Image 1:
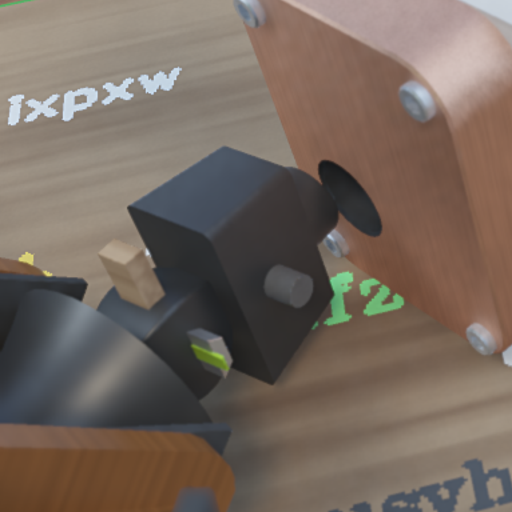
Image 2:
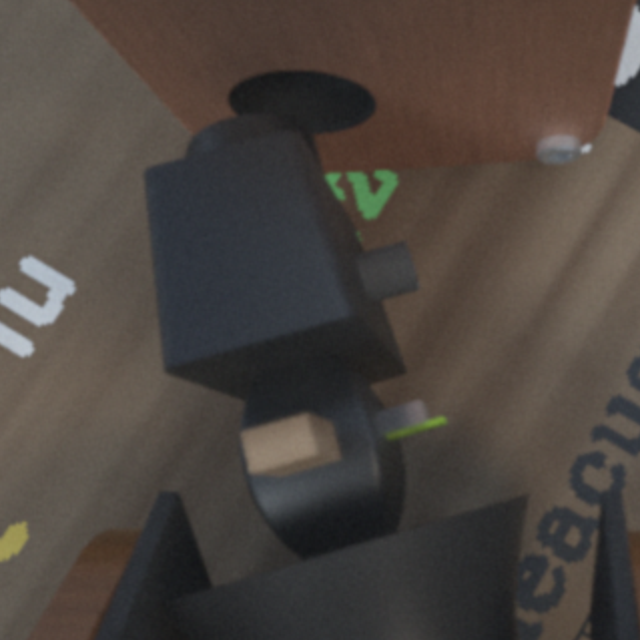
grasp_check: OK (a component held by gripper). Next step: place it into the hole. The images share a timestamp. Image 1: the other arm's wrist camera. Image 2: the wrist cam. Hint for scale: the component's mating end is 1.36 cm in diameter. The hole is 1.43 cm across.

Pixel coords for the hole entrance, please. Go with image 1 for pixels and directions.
(349, 198)
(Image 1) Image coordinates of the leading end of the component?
(307, 197)
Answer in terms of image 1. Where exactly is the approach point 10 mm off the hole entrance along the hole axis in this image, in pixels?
(303, 233)
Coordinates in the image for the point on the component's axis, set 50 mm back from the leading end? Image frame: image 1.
(91, 410)
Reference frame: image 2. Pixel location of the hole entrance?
(303, 104)
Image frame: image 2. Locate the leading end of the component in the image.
(250, 143)
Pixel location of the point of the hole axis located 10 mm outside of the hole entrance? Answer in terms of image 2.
(307, 193)
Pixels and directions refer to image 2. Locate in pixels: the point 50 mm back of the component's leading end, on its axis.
(368, 606)
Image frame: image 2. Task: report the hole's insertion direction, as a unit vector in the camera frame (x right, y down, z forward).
[-0.07, -0.99, 0.14]
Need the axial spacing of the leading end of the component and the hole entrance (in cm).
0.43 cm
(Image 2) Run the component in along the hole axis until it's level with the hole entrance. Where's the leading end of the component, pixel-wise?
(249, 106)
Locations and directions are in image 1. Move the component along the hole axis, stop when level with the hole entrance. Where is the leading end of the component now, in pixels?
(327, 182)
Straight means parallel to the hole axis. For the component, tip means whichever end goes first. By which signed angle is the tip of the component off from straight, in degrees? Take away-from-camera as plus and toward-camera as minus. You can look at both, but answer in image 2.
+4°
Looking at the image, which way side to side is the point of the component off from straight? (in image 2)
Left
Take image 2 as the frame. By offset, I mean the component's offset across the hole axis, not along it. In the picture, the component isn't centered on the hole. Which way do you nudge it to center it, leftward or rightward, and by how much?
Rightward, 5.7 mm
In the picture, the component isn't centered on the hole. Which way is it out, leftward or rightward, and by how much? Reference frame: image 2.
Leftward, 5.7 mm
